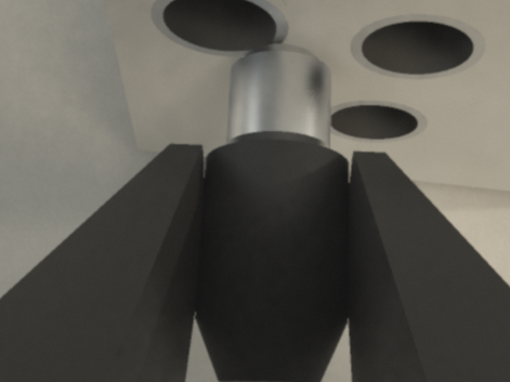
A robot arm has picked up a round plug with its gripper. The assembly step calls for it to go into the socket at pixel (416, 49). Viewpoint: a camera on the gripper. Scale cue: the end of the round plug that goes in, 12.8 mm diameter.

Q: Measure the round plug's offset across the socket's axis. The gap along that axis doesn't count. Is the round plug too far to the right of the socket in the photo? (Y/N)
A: N
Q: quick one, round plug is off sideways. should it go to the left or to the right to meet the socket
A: to the right
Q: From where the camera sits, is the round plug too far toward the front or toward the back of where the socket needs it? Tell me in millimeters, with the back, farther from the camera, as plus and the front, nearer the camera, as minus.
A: +4 mm
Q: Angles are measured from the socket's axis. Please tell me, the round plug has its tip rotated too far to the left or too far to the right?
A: Too far to the left.
